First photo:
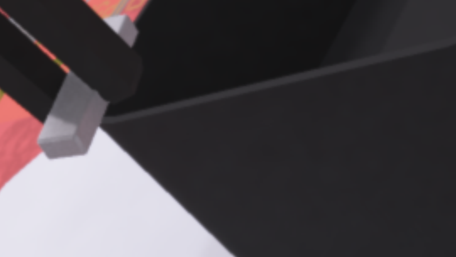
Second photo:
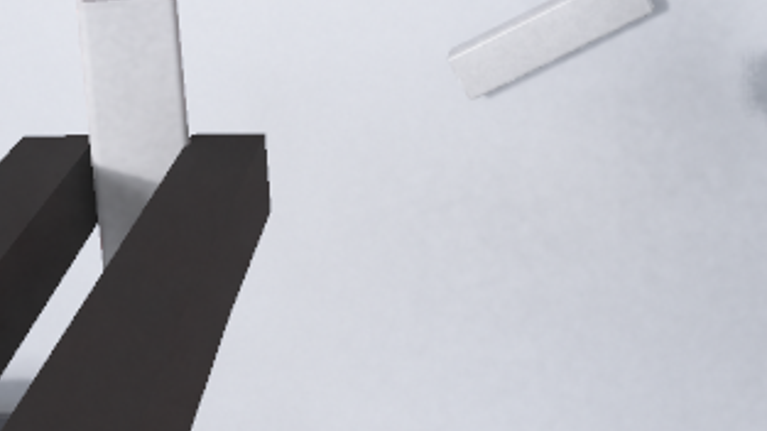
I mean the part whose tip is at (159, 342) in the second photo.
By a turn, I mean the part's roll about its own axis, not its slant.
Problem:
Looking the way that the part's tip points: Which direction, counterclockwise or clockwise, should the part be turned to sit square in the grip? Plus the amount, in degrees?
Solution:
18 deg clockwise
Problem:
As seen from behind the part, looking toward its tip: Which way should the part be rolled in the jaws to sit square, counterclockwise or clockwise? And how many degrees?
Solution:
18 deg clockwise
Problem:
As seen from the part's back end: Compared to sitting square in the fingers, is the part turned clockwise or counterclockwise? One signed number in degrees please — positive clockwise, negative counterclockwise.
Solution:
-18
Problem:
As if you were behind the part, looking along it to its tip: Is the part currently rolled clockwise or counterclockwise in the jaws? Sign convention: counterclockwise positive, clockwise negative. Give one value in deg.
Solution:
18
